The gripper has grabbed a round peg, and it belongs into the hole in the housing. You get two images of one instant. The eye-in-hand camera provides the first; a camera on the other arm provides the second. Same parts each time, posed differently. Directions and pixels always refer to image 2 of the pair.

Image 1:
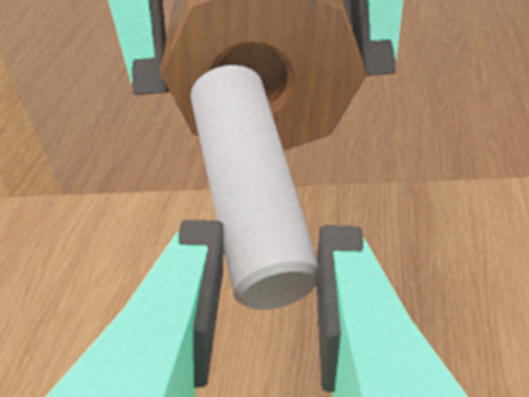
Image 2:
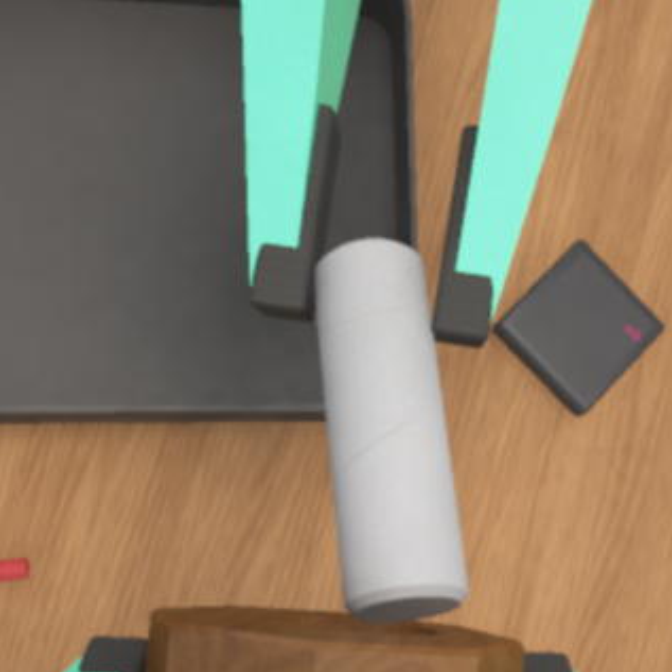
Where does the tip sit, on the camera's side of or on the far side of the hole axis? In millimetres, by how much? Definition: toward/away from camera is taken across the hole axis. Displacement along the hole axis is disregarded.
Far side, 0.4 mm
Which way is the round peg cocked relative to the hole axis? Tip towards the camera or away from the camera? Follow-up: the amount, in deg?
Towards, 16 degrees
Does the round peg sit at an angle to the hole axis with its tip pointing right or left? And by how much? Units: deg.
Right, 11 degrees
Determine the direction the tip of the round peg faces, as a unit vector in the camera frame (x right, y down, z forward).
[0.10, 0.94, -0.32]

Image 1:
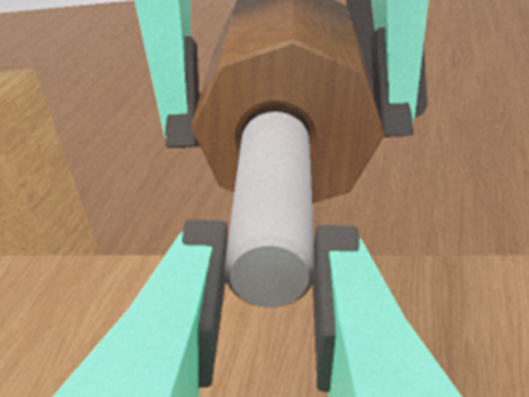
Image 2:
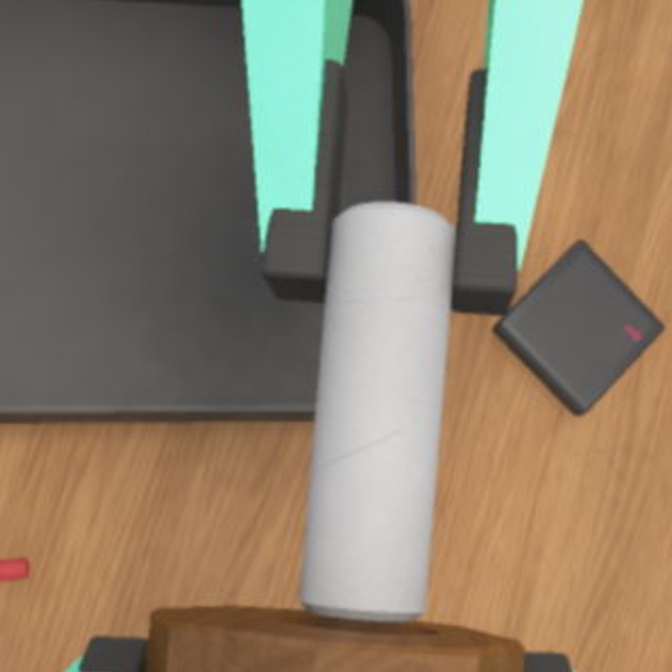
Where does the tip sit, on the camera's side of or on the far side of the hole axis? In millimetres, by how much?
0.0 mm
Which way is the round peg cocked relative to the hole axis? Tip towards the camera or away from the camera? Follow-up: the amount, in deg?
0 degrees
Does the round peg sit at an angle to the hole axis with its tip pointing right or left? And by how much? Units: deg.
0 degrees
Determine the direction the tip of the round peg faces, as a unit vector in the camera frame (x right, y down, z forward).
[-0.09, 1.00, -0.04]

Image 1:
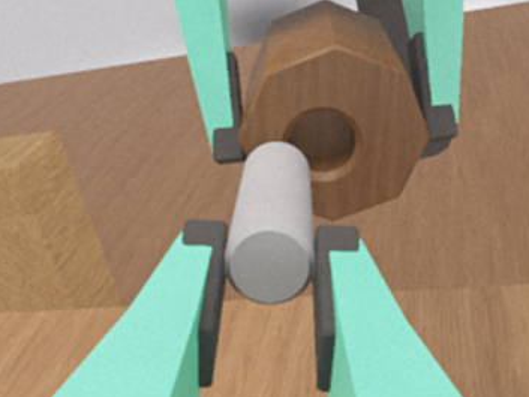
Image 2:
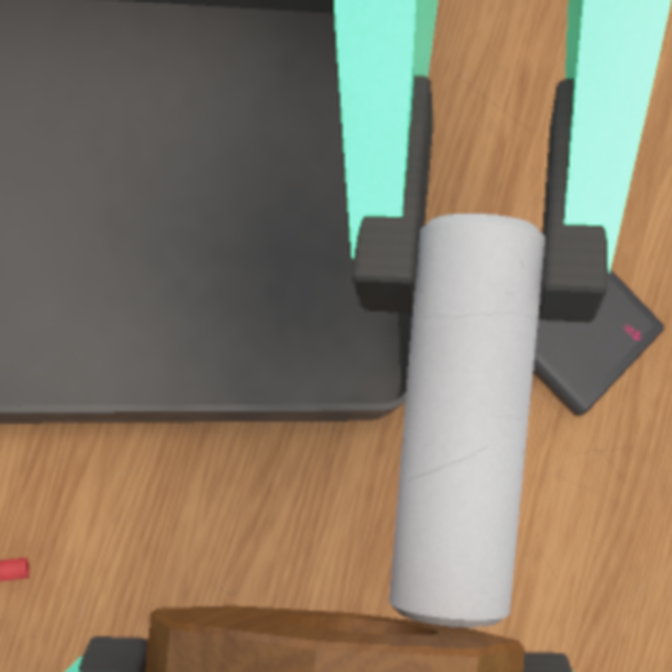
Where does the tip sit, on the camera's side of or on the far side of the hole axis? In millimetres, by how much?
Far side, 6.6 mm
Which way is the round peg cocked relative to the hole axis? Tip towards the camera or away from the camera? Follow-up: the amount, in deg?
Away, 7 degrees
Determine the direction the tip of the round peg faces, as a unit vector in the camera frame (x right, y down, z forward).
[-0.08, 0.99, 0.09]

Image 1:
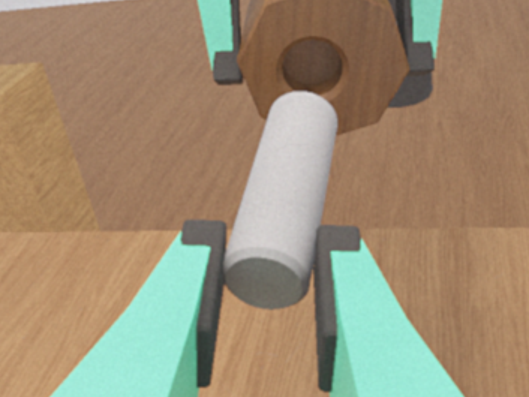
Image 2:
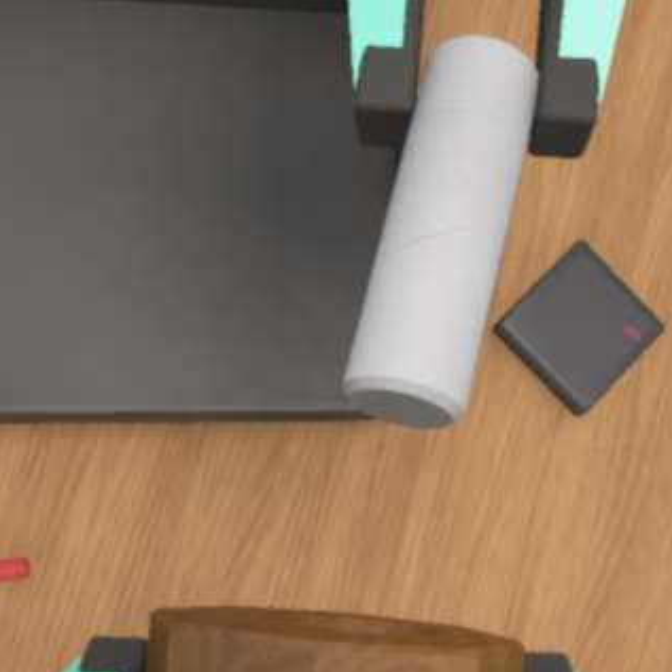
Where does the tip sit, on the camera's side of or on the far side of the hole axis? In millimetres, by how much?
Far side, 0.5 mm
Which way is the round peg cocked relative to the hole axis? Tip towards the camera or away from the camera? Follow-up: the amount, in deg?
Towards, 10 degrees
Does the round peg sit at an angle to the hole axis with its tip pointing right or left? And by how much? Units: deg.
Left, 9 degrees
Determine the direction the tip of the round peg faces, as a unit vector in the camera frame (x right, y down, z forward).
[-0.24, 0.95, -0.20]

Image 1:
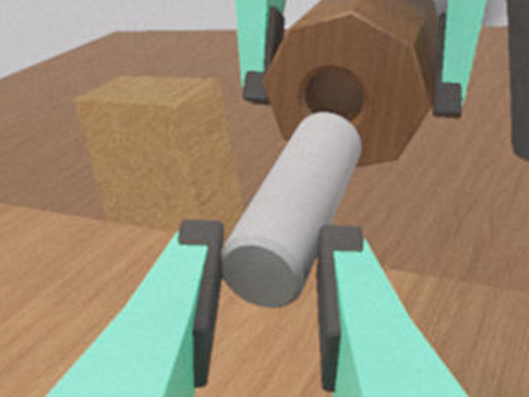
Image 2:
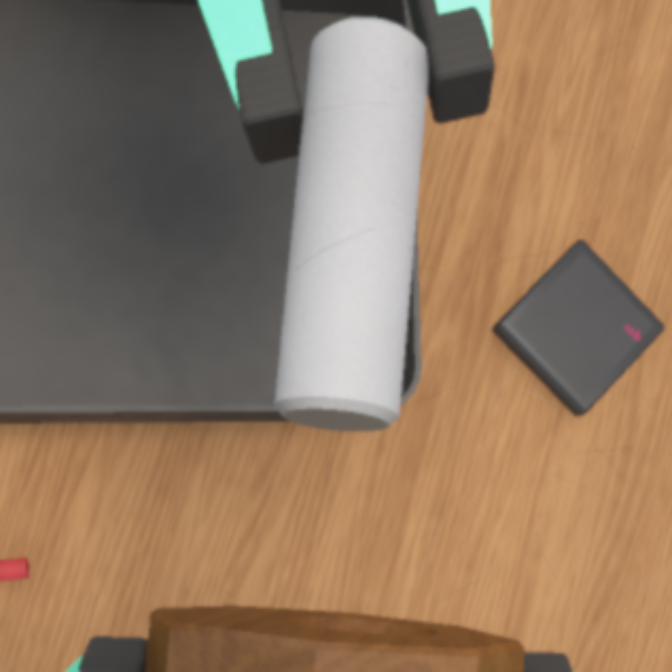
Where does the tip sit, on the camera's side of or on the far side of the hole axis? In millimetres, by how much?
Far side, 0.5 mm
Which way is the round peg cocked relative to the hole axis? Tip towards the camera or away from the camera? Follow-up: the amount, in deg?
Towards, 4 degrees
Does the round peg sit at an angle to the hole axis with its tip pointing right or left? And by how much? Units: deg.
0 degrees
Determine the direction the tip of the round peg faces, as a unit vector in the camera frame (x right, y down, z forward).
[-0.09, 0.99, -0.11]

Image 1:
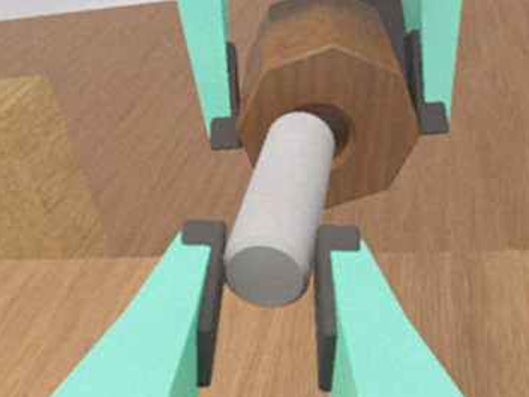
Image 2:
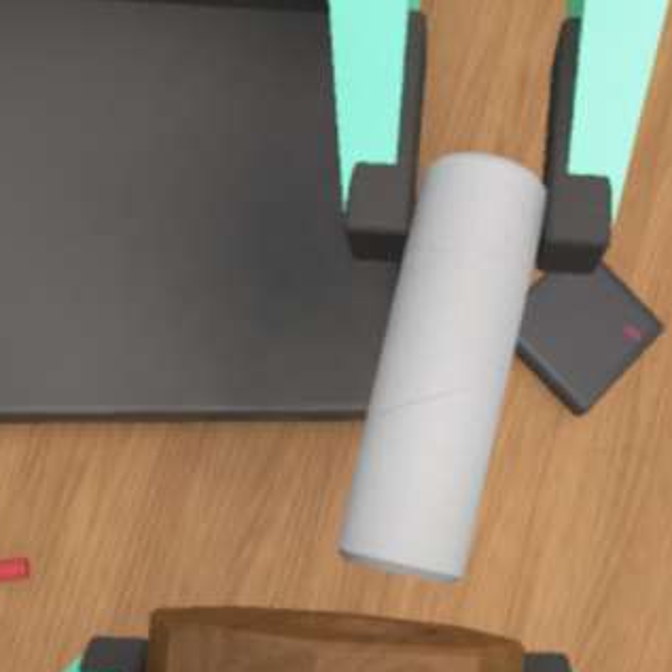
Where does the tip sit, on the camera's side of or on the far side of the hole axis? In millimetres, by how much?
Camera's side, 3.3 mm
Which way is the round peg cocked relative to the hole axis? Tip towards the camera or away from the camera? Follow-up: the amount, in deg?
0 degrees
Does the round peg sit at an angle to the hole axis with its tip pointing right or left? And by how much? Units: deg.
Left, 8 degrees
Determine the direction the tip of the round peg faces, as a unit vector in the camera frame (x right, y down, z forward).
[-0.22, 0.97, -0.04]
